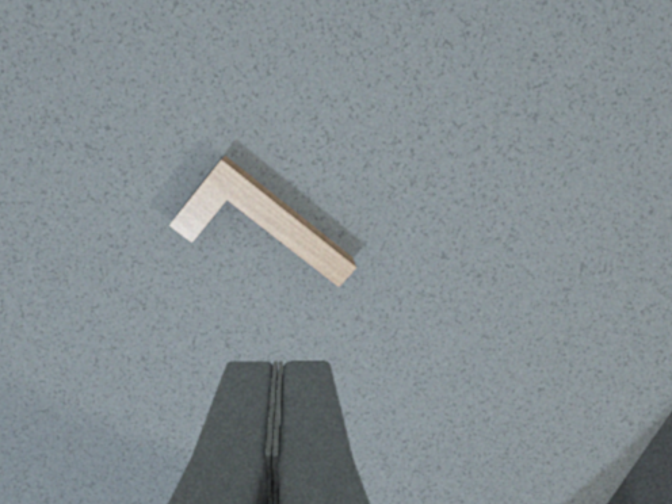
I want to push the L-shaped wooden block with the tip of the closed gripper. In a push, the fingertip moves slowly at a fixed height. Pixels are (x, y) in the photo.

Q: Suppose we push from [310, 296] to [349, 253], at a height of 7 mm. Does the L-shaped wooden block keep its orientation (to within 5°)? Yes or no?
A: No
